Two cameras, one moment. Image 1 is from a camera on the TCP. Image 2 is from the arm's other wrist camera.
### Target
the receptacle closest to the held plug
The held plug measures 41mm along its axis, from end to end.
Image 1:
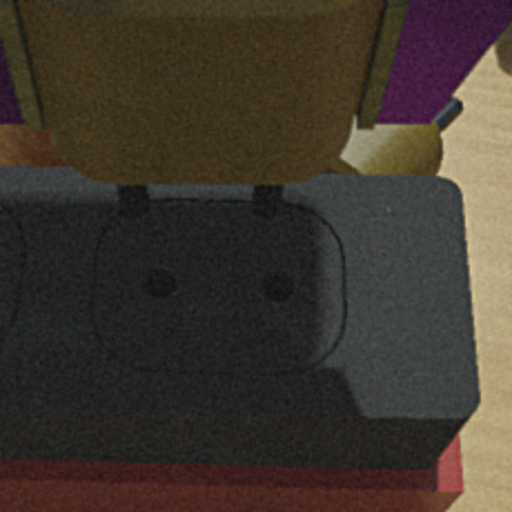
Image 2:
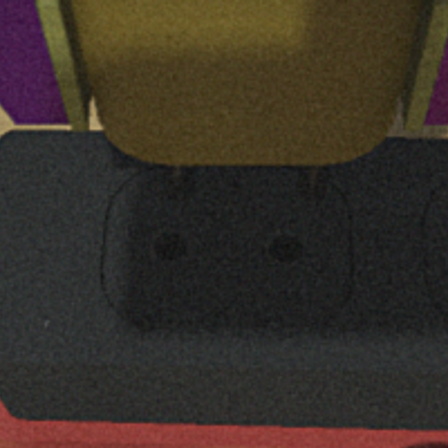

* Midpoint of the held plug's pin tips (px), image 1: [200, 208]
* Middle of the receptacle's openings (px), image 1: [219, 283]
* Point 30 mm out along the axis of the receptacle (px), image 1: [224, 135]
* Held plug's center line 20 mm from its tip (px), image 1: [200, 90]
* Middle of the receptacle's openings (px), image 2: [227, 245]
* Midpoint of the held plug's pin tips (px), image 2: [246, 192]
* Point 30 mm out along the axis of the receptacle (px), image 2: [222, 88]
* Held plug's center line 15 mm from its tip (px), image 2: [246, 105]
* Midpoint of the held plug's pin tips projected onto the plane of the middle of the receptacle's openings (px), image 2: [246, 257]
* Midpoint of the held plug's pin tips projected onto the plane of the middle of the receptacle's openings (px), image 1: [200, 271]
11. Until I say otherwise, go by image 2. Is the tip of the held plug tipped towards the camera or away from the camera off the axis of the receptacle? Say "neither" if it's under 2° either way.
neither
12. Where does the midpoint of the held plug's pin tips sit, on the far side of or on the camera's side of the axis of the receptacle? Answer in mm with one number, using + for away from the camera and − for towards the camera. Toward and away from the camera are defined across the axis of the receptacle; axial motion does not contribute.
-2.3
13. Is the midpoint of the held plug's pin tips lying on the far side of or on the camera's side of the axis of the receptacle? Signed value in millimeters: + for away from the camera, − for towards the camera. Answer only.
-2.3
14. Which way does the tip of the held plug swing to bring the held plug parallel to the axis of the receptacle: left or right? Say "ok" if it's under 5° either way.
ok
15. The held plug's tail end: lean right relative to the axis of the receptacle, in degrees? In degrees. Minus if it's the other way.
0.0
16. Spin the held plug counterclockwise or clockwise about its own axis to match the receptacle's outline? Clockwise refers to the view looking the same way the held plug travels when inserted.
Clockwise
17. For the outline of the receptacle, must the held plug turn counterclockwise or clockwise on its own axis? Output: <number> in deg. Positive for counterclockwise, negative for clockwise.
-1.7
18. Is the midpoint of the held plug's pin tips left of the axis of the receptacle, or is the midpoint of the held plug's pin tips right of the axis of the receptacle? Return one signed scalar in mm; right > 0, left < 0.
3.0
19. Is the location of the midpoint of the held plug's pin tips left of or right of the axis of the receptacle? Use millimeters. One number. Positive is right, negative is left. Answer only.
3.0
